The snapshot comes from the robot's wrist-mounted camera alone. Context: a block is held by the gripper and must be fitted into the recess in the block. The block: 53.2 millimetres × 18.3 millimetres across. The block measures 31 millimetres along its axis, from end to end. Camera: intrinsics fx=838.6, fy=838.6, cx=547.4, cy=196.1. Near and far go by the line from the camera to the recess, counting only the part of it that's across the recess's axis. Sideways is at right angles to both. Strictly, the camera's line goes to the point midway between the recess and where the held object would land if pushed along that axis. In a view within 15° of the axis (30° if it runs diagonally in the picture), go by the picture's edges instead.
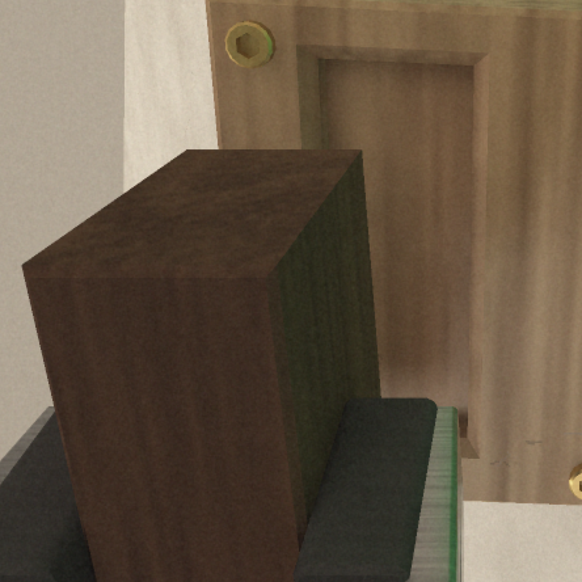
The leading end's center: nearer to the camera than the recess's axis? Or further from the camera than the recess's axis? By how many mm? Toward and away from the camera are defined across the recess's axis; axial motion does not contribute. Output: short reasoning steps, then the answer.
Leading end at (301, 367), recess at (396, 270)
Gap along the axis ≈ 14.9 mm
Pushed straight in, it lands at (332, 308)
Its miss has a component of 60.8 px further from the camera
Scale that way ≈ 6.8 px/mm
Offset = 60.8 / 6.8 = 8.9 mm
So: further, 8.9 mm

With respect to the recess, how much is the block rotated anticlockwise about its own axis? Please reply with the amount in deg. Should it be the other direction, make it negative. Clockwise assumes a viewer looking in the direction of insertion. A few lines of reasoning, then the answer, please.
Across its leading end, its midline runs from (228, 367) to (374, 367)
Matched to the recess, that would run from (228, 364) to (374, 370)
So it's rolled about 3° anticlockwise
So: 3

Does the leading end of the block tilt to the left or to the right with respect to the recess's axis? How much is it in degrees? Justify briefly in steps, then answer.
Leading end at (301, 367)
30 mm back along its center line: (200, 560)
If it were straight, that would be at (200, 560)
The difference has a component of 0.0 px to the left
At about 12.4 px/mm, that's 0.0 / 12.4 = 0.0 mm
Its tail end leans asin(0.0 / 30) = 0° that way
So: 0 deg

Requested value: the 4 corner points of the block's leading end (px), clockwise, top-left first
(197, 153), (357, 153), (388, 546), (254, 546)

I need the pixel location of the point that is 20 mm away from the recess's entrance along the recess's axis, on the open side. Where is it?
(364, 347)
